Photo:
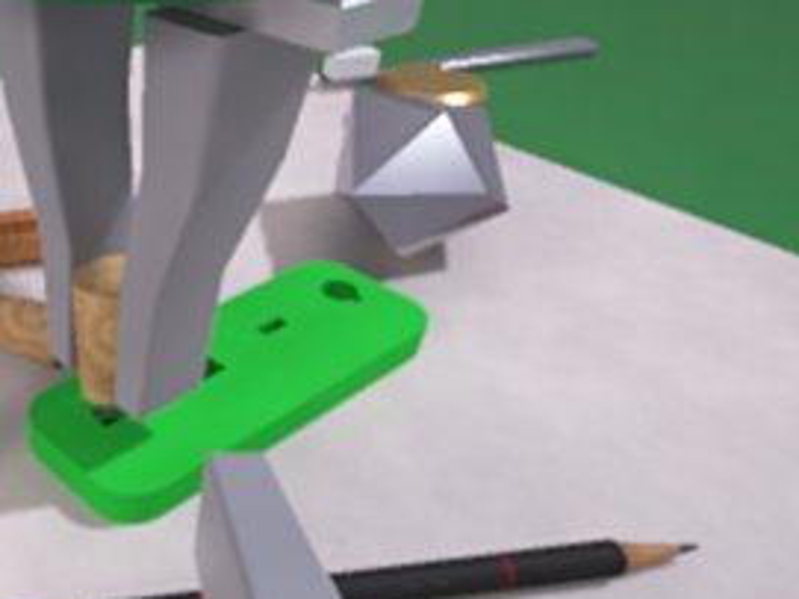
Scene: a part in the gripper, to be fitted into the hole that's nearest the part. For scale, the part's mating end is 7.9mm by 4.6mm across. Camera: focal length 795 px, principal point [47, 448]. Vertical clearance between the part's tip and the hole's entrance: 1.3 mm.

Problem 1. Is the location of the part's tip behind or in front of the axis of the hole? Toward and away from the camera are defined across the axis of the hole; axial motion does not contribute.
in front

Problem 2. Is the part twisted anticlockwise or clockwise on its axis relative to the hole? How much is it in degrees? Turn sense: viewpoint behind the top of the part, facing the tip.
Unclear from this view: probably between 32.0° clockwise and 0.0°. I'd look again from closer, or from another side.

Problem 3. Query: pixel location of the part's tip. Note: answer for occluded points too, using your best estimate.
[113, 411]

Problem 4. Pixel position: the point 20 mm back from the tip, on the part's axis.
[116, 341]

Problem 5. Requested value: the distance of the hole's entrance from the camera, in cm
18.7 cm

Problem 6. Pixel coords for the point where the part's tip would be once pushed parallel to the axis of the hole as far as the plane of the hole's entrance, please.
[113, 416]

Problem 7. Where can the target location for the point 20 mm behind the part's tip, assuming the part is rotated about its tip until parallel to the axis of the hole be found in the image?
[116, 341]

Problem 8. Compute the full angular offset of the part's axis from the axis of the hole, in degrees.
0.4°
